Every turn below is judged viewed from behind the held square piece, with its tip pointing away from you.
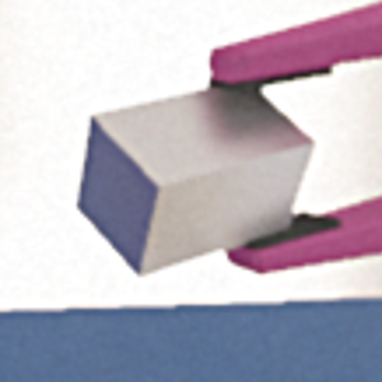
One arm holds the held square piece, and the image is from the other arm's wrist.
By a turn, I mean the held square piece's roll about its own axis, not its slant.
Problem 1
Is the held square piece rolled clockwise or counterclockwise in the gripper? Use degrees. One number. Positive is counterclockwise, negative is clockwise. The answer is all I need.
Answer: 29
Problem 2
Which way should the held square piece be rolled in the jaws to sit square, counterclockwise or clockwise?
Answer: clockwise
